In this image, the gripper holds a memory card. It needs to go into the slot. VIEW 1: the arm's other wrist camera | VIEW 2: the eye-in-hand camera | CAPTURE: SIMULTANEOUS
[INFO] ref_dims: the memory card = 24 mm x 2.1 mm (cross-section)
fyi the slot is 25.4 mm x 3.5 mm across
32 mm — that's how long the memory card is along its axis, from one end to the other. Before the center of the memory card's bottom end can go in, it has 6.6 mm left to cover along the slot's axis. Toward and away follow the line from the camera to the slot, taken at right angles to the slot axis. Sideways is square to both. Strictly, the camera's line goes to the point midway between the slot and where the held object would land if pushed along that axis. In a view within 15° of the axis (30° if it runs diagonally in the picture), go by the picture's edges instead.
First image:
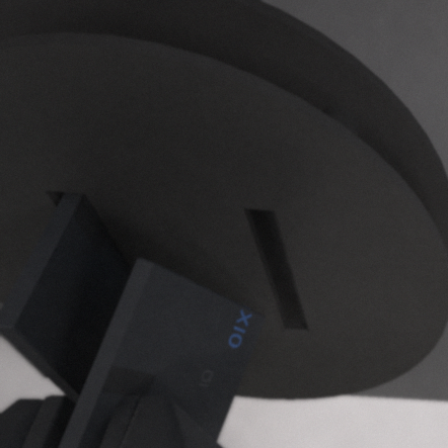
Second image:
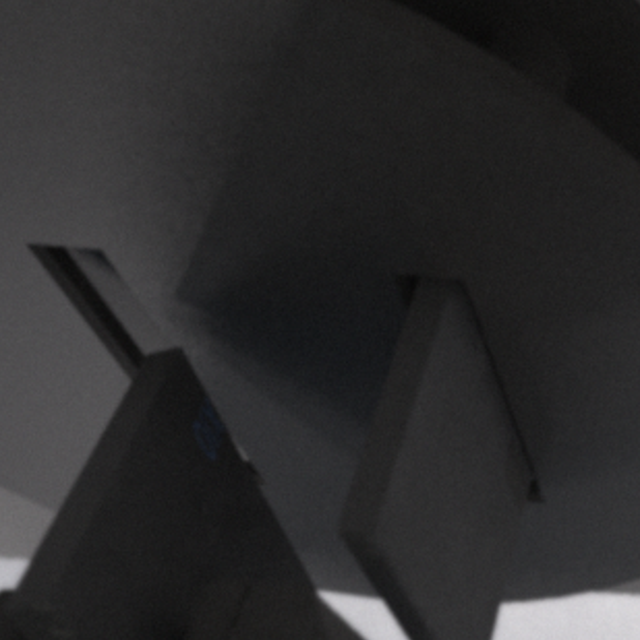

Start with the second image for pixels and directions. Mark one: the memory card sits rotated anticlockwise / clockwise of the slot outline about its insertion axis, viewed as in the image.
anticlockwise
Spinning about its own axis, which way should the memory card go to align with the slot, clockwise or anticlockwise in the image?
It should go clockwise.
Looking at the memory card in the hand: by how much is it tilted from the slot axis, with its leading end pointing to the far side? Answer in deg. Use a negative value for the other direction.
32
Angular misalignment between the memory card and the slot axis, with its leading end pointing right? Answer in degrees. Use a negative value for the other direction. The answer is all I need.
0
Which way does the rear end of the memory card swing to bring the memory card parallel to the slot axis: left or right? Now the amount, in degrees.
0 deg
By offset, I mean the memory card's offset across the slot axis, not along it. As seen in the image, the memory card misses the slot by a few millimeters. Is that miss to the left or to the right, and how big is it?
To the right, 7.7 mm
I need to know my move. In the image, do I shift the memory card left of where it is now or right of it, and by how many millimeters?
Left of it, 7.7 mm
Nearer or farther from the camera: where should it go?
nearer
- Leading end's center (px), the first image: [211, 291]
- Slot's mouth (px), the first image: [278, 279]
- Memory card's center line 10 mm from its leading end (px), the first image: [182, 363]
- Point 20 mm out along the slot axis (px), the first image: [247, 400]
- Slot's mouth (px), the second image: [161, 379]
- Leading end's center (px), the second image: [248, 496]
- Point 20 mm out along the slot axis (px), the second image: [52, 621]
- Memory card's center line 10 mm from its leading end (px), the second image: [226, 567]
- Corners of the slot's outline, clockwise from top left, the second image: [38, 250], [97, 254], [257, 480], [212, 477]
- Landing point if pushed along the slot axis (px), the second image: [276, 425]
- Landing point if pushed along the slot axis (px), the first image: [224, 253]
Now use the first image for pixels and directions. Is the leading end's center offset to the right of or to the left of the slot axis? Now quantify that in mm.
7.5 mm left
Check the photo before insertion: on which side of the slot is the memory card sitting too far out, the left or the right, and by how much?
The left, 7.5 mm
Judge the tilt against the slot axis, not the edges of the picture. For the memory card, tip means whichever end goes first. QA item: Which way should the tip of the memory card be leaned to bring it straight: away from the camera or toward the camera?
The tip should be leaned 31° away from the camera.
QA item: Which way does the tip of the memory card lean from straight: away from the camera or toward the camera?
The tip leans 31° toward the camera.
